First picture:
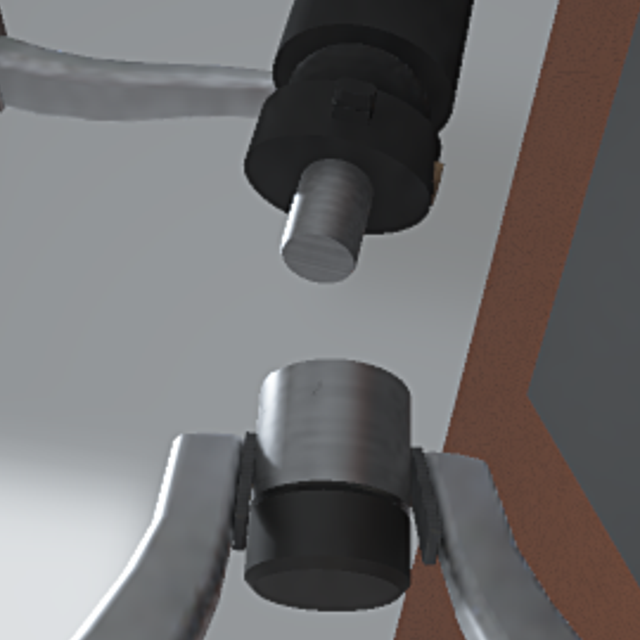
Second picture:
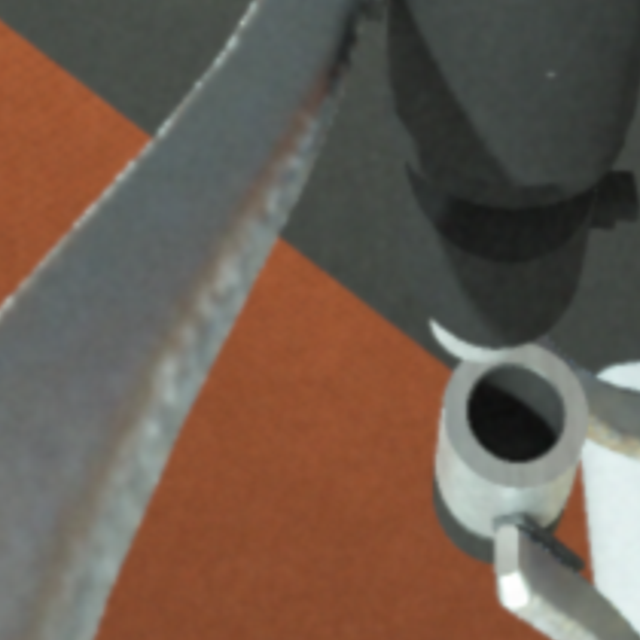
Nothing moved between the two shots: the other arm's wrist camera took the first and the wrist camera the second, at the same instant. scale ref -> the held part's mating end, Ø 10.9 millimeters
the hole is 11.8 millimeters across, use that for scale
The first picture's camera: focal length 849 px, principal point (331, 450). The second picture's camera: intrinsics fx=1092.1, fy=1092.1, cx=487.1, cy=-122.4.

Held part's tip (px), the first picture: (317, 259)
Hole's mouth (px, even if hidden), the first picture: (335, 398)
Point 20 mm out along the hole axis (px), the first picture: (341, 265)
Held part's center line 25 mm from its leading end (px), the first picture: (351, 133)
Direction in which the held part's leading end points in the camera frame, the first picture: [-0.20, 0.87, -0.45]
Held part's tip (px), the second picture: (480, 319)
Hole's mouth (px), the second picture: (516, 411)
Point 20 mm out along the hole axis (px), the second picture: (534, 326)
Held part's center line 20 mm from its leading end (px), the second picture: (497, 183)
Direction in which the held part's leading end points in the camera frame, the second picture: [-0.08, 0.87, 0.49]
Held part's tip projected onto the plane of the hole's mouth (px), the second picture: (462, 431)
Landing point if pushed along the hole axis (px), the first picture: (307, 421)

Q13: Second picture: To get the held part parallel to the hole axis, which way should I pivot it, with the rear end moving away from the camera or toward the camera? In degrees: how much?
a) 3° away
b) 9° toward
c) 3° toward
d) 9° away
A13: b

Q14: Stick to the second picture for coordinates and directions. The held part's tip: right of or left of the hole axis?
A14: Left

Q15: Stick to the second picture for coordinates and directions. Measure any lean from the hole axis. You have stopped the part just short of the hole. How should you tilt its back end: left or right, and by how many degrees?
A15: Right, 2°

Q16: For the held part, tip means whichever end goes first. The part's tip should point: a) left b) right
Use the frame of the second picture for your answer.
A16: a

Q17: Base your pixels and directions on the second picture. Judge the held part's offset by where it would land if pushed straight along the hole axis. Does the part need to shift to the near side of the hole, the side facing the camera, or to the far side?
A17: far

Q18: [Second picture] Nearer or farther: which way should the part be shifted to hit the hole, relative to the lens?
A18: Farther
